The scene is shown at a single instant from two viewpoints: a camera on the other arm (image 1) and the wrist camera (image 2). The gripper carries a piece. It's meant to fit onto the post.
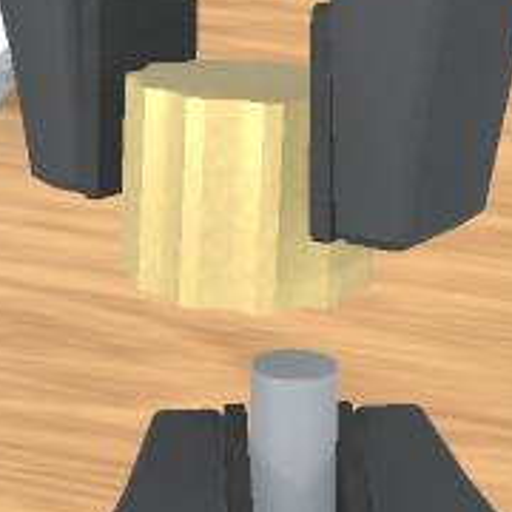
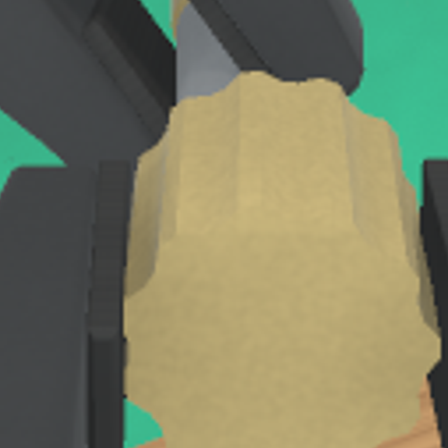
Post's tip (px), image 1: (294, 364)
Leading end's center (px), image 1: (245, 269)
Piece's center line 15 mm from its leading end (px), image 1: (252, 96)
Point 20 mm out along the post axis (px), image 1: (296, 132)
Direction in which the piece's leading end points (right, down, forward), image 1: [-0.04, 1.00, 0.09]
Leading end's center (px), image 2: (274, 198)
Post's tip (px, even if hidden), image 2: (222, 162)
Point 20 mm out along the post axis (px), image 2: (230, 333)
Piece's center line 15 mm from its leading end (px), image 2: (277, 334)
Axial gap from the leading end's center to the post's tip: 8.1 mm
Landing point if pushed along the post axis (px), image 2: (268, 138)
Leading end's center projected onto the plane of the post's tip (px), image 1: (244, 362)
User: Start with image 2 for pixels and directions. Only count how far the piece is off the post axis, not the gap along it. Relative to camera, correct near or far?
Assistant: Far
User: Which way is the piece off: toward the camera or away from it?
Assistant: Toward the camera, 1.9 mm.
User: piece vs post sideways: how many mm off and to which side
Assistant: 3.9 mm, right
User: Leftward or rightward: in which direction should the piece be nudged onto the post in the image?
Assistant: Leftward
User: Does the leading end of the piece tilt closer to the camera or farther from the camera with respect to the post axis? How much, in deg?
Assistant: Farther, 1 deg
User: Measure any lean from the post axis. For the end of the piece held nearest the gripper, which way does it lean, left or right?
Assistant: left
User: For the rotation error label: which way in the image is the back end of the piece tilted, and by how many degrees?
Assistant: Left, 3°
